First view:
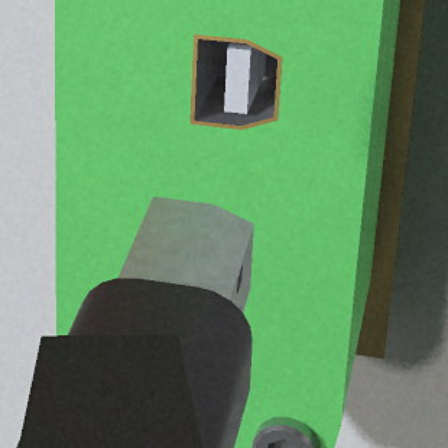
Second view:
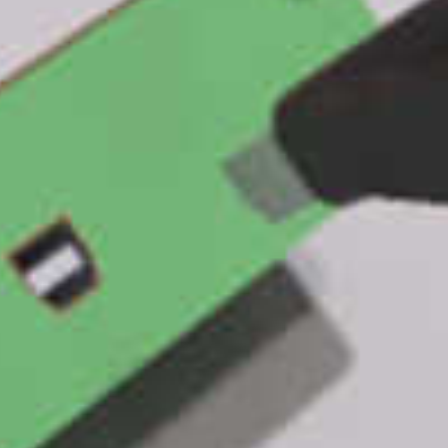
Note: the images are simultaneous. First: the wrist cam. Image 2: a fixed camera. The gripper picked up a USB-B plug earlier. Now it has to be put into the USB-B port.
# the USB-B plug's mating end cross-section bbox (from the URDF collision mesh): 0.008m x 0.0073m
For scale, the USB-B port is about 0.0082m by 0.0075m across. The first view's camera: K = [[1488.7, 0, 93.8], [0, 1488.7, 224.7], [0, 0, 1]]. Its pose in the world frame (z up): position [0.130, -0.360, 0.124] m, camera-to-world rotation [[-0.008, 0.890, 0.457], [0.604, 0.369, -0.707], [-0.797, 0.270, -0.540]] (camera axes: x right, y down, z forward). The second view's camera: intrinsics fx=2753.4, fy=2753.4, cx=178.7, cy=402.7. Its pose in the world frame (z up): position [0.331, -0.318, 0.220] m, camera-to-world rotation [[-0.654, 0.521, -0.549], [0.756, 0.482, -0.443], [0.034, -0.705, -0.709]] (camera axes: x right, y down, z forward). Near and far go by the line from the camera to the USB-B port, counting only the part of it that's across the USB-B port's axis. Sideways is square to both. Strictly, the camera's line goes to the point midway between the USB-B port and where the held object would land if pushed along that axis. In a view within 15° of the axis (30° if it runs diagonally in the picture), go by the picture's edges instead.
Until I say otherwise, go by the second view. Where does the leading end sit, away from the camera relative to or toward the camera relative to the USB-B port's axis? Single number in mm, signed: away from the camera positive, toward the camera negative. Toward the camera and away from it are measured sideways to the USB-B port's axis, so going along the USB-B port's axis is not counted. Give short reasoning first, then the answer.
The second view: leading end at (271, 176), USB-B port at (57, 267)
The first view: leading end at (202, 247), USB-B port at (235, 84)
Let g be the gap along the axis, d the offset away from the second view's camera, and s the offset downward in the second view
s ≈ 3.6 mm
In the second view it looks 20.4 mm out along the axis: 0.55 g + 0.84 d - 0.01 s = 20.4
In the first view it looks 11.6 mm out along the axis: 0.4 g - 0.87 d - 0.28 s = 11.6
Solving: g = 34.8 mm, d = 1.5 mm
Answer: +1.5
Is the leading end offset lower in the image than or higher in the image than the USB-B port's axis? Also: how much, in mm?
lower, 3.6 mm
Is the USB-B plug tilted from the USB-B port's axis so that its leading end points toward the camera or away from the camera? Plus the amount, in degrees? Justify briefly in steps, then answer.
If it were straight, the USB-B plug would be seen about 38° from end-on
It's seen about 32° from end-on
Its rear end leans 38 - 32 = 6° toward the camera, so its leading end points away from the camera
Answer: away, 6°
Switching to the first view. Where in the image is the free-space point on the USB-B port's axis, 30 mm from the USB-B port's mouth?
(167, 225)
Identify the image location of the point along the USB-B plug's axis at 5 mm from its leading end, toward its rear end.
(188, 287)
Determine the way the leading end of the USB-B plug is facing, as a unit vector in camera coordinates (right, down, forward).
[0.26, -0.53, 0.81]
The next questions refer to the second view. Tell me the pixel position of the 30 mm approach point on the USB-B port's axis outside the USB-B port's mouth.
(209, 168)
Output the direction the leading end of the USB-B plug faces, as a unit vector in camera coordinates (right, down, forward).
[-0.42, 0.20, 0.89]
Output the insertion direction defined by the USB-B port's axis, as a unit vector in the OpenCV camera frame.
[-0.49, 0.26, 0.83]
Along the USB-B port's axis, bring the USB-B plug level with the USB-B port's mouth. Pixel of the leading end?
(88, 291)
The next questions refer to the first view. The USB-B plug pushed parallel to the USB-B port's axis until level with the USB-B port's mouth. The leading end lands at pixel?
(276, 75)
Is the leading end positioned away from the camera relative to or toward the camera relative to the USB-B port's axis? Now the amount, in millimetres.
toward, 2.4 mm
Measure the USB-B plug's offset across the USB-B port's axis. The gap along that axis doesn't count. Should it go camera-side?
No.
